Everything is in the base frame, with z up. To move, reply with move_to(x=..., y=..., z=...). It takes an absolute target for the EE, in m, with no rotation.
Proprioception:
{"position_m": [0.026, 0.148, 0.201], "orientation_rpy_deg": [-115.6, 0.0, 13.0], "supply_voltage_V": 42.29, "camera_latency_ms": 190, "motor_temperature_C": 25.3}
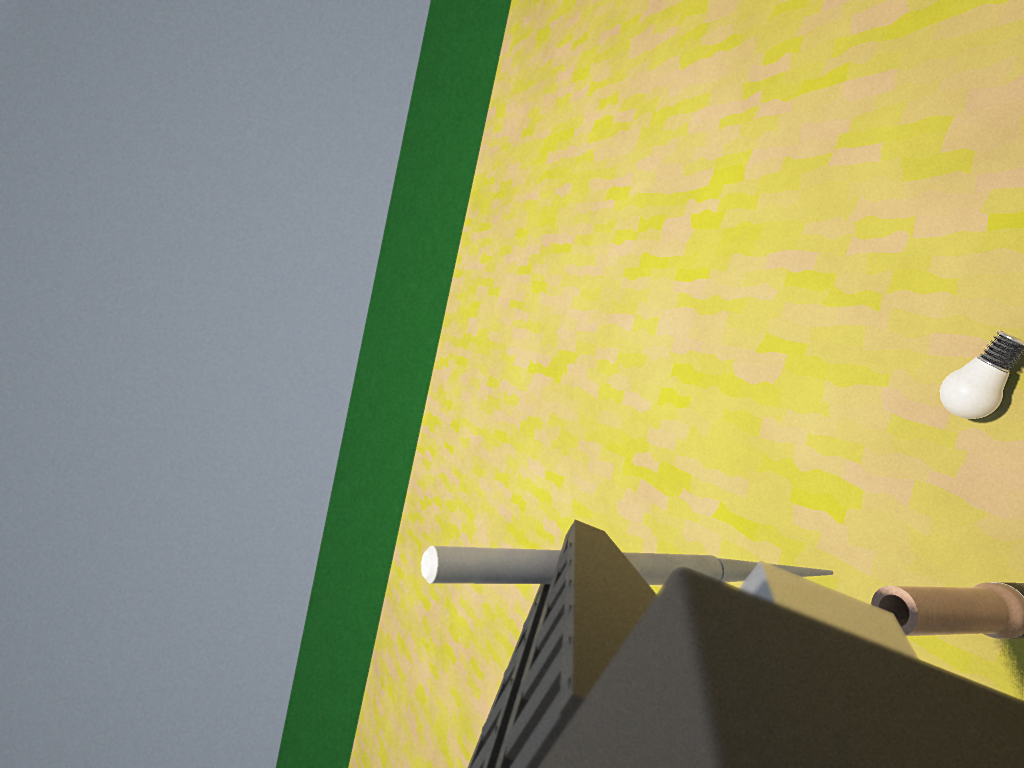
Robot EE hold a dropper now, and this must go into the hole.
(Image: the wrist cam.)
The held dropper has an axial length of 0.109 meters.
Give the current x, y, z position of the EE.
[0.026, 0.148, 0.201]

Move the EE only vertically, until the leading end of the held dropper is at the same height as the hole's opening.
move_to(x=0.026, y=0.148, z=0.193)
